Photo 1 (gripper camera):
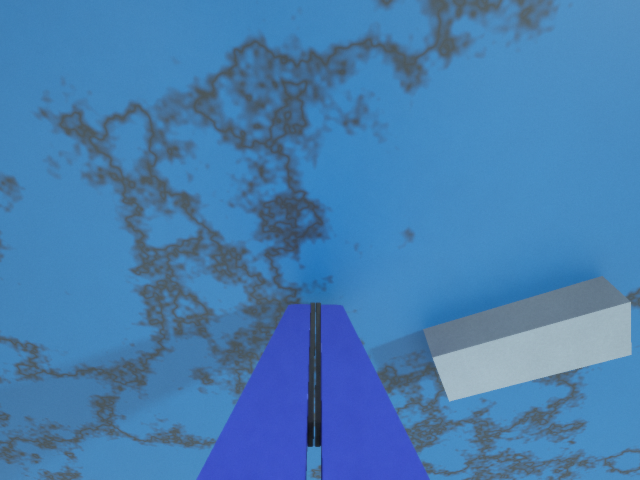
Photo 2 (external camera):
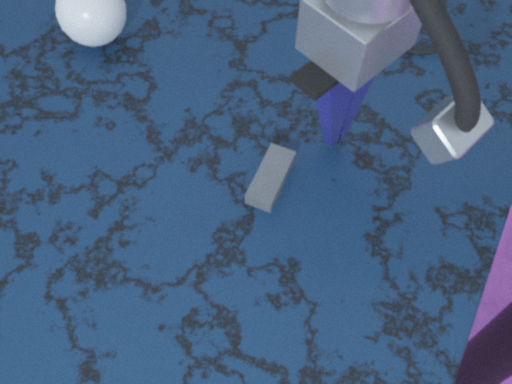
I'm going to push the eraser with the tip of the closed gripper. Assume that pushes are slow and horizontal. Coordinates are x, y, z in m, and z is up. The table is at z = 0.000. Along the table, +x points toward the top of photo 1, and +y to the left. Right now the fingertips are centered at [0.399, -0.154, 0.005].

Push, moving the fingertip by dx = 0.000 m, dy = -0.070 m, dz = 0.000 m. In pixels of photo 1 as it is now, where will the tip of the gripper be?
[572, 312]

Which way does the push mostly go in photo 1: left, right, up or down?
right

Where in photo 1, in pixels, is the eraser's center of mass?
[522, 341]

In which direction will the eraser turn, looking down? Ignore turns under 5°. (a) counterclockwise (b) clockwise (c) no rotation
b

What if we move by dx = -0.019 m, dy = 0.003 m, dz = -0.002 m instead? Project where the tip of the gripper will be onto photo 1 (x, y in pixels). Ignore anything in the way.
[304, 359]
